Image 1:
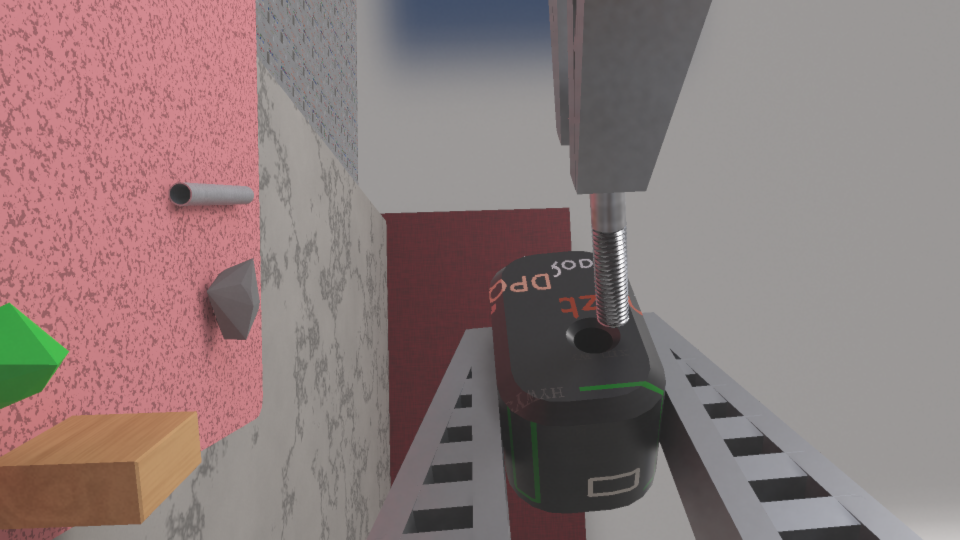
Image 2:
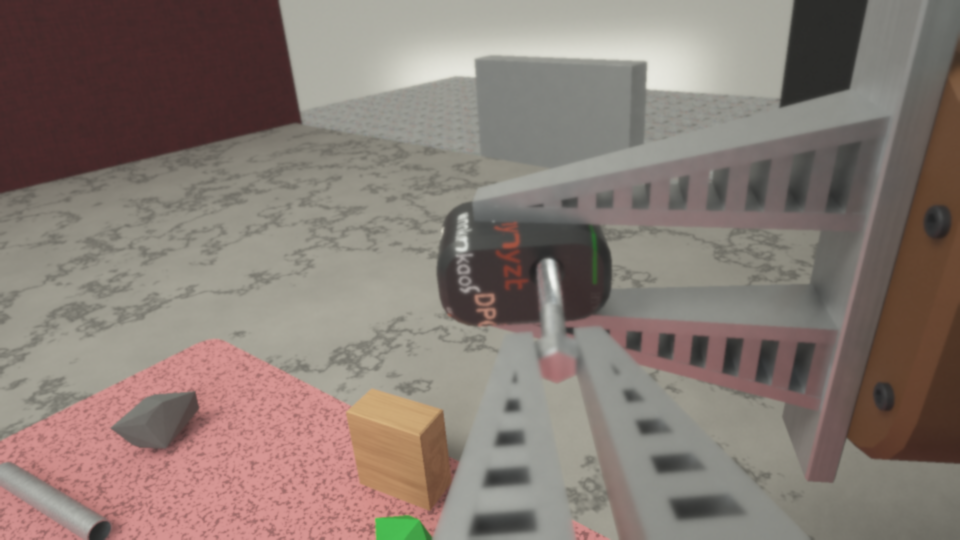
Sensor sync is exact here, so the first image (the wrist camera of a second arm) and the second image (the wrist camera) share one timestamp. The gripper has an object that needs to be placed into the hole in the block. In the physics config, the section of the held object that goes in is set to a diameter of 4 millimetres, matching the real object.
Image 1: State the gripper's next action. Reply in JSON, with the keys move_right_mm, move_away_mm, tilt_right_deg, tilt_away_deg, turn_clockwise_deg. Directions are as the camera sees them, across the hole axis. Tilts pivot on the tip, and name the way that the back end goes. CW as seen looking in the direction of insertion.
{"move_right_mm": -2.4, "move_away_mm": -0.6, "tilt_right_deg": 4, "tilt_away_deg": -1, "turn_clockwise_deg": 0}
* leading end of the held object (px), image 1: x=612, y=318
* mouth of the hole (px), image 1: x=593, y=334
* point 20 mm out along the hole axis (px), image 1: x=595, y=196
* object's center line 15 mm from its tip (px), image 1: x=608, y=213
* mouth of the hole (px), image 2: x=547, y=272
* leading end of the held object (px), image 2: x=547, y=267
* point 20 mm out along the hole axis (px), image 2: x=558, y=334
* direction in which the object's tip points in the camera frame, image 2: [0.04, -0.54, 0.84]
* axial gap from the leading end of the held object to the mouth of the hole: 2.4 mm
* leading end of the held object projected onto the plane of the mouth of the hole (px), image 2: x=546, y=261
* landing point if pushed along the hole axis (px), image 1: x=612, y=333
